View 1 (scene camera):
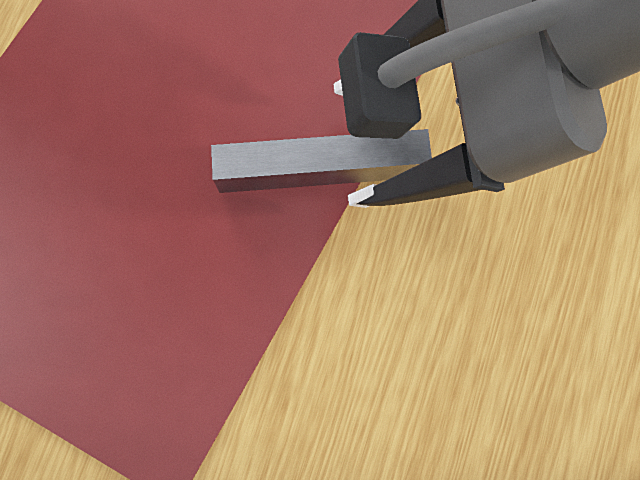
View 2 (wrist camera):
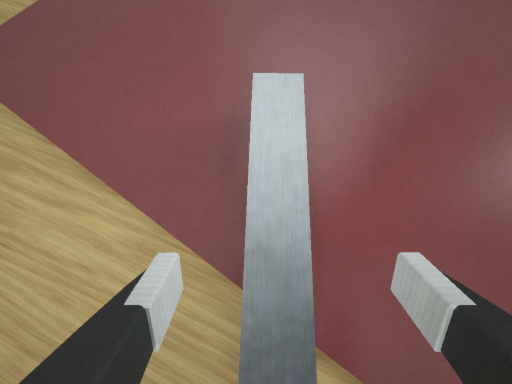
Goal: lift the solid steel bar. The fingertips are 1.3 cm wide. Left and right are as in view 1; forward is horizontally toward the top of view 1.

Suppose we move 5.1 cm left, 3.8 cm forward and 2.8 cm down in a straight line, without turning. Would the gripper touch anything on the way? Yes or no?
Yes
